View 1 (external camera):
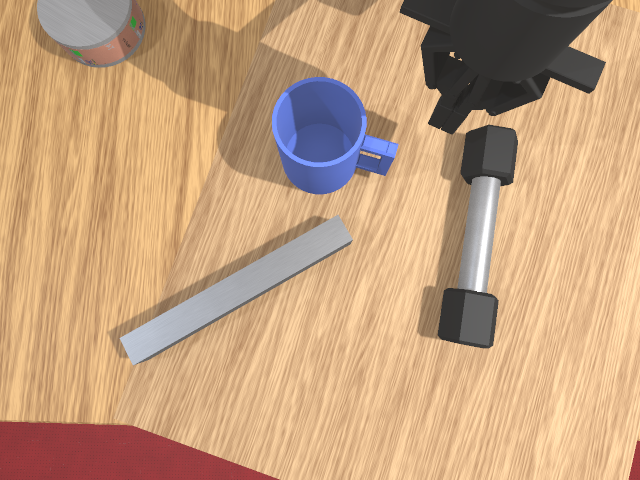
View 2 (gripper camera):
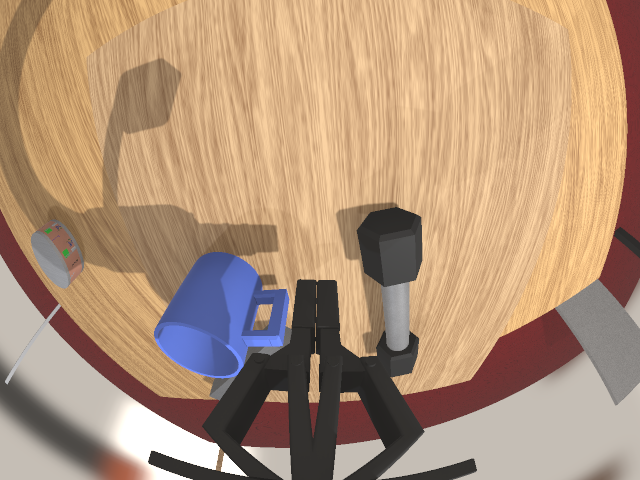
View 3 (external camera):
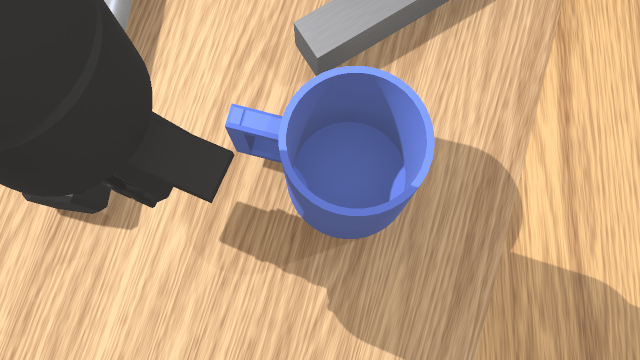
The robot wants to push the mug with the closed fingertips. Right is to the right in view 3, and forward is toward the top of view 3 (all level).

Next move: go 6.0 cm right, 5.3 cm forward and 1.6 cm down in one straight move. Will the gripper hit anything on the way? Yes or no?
Yes
